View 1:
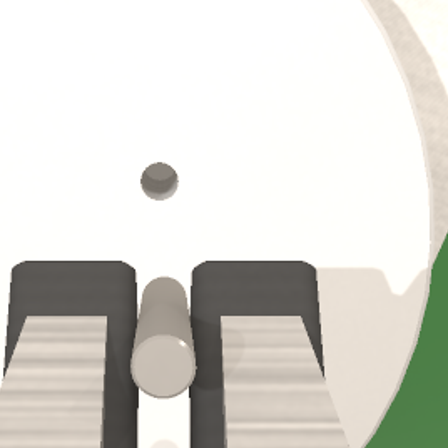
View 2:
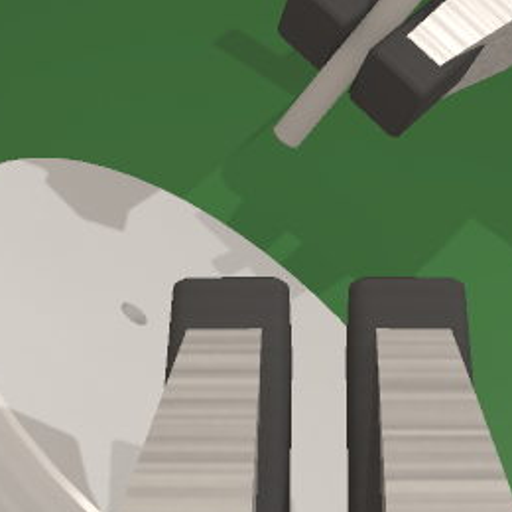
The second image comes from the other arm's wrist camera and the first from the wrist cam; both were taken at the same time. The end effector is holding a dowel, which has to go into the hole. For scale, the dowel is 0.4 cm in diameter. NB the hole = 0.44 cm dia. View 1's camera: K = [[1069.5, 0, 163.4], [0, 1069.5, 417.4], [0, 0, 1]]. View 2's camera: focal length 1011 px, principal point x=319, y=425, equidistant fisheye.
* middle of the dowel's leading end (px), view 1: x=164, y=298
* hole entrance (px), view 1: x=159, y=181
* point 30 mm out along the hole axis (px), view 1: x=158, y=233
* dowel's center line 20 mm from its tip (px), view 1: x=163, y=336
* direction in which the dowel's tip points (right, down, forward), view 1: [0.00, -0.24, 0.97]
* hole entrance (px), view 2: x=134, y=313
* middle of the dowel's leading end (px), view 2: x=285, y=138
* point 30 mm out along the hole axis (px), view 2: x=266, y=153
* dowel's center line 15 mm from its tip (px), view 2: x=354, y=54
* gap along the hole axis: 32 mm
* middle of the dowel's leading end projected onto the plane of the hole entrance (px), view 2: x=148, y=303
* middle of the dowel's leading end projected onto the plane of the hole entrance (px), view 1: x=163, y=229
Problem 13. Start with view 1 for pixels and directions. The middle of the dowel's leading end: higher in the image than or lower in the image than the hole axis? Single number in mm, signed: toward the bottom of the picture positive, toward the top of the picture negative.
6
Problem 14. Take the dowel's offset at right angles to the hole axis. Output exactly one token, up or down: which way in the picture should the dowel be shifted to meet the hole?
up
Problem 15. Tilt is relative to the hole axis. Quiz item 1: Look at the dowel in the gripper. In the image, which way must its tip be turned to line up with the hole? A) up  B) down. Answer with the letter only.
A
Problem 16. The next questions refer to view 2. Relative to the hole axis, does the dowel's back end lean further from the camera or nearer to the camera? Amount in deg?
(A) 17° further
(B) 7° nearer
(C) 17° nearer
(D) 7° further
B
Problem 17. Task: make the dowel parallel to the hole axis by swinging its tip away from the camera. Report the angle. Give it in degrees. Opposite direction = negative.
-7
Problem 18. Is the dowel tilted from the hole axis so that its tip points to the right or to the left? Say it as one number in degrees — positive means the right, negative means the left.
1
